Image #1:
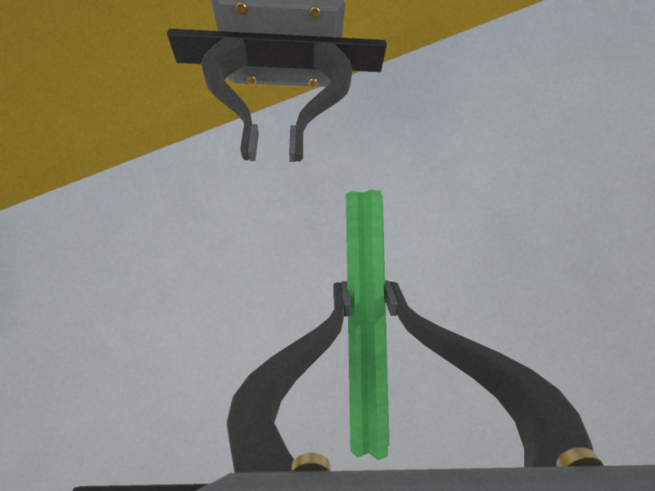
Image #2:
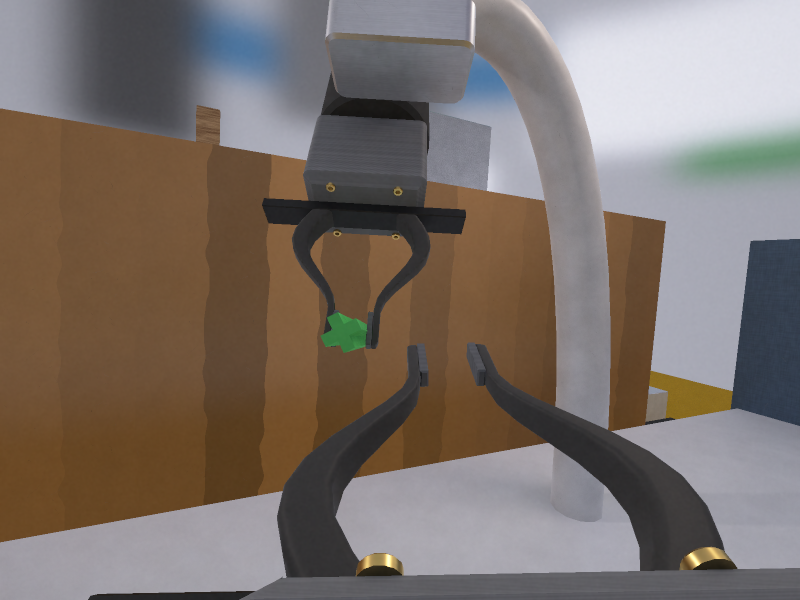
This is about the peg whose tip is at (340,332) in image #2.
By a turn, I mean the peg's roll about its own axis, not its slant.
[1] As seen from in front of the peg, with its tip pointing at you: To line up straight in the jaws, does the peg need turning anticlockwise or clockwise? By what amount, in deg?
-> Clockwise, 29°
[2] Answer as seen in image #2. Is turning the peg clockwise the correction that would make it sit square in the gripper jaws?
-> Yes
